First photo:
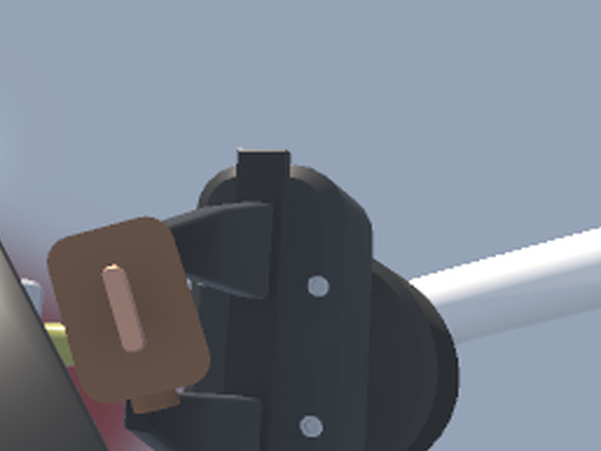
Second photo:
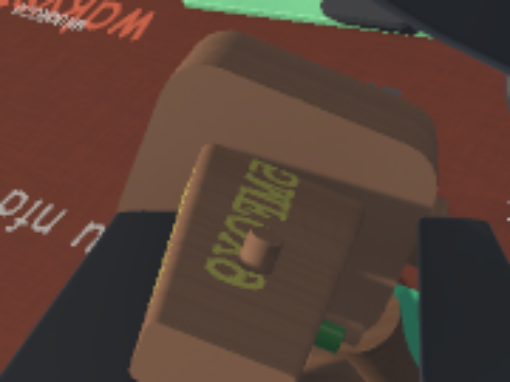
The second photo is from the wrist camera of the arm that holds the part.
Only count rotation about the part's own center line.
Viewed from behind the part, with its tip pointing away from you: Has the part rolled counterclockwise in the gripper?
no
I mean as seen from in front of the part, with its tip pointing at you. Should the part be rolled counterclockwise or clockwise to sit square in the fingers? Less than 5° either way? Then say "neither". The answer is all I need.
clockwise
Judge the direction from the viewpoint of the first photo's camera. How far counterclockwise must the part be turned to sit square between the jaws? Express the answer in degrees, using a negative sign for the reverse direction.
-21
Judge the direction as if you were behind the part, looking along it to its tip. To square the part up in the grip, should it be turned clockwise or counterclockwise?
counterclockwise
